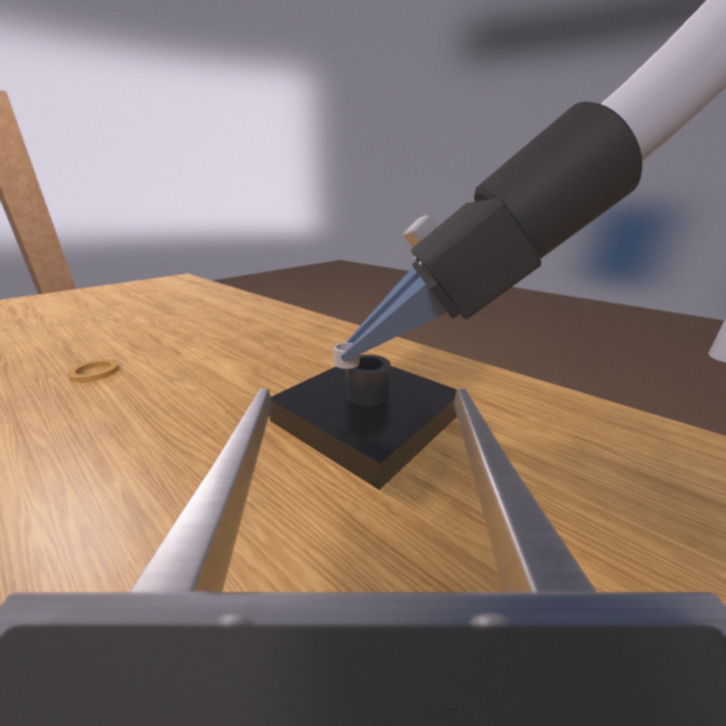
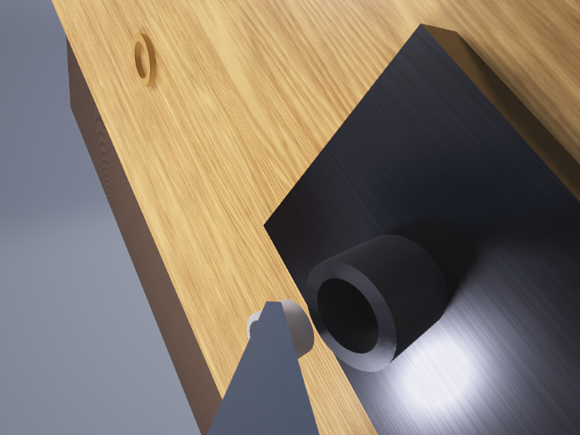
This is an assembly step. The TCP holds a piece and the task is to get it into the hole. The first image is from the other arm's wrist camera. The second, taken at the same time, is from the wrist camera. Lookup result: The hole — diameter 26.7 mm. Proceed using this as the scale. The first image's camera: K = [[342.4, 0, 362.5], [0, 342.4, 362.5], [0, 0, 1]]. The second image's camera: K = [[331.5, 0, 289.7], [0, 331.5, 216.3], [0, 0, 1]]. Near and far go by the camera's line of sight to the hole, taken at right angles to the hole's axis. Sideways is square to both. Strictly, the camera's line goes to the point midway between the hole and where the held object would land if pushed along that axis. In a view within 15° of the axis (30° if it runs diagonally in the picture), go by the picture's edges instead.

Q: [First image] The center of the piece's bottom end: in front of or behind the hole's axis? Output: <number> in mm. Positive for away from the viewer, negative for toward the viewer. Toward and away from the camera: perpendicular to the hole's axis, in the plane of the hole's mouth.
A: -13.1
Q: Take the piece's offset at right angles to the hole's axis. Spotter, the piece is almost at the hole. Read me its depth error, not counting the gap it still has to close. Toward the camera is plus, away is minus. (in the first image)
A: +13.1 mm
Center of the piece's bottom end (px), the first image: [346, 363]
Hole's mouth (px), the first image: [368, 363]
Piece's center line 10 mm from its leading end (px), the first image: [346, 352]
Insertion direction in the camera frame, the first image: [-0.01, 0.90, 0.43]
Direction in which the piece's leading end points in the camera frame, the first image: [-0.03, 0.92, 0.39]
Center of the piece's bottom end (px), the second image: [294, 325]
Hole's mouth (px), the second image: [345, 315]
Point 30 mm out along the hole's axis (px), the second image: [275, 359]
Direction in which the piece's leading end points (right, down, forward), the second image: [0.74, -0.21, 0.64]
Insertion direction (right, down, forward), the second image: [0.76, -0.24, 0.61]
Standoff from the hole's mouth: 6.2 mm
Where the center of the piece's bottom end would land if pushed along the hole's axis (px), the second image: [306, 319]
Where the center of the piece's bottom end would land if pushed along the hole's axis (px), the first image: [346, 370]
